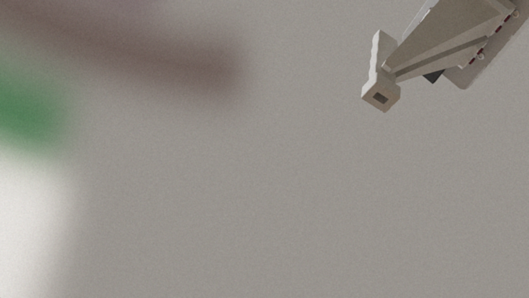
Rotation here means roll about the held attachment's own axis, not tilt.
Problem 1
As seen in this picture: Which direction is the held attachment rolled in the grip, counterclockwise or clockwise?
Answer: clockwise
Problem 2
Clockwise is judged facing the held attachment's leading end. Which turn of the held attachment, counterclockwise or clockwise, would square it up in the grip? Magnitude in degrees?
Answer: 7.2 degrees counterclockwise
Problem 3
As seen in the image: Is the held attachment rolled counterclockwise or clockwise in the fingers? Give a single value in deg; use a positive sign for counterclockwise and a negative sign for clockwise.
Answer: -7.2
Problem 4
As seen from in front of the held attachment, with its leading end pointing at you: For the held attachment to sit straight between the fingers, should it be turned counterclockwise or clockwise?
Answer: counterclockwise
